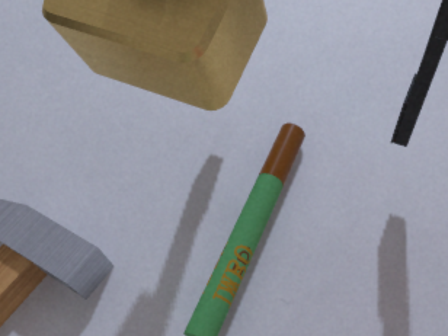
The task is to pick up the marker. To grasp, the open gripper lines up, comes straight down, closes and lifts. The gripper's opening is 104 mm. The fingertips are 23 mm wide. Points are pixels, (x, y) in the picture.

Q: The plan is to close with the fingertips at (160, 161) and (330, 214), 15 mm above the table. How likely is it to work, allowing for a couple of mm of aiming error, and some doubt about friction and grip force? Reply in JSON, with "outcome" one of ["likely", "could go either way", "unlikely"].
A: {"outcome": "unlikely"}
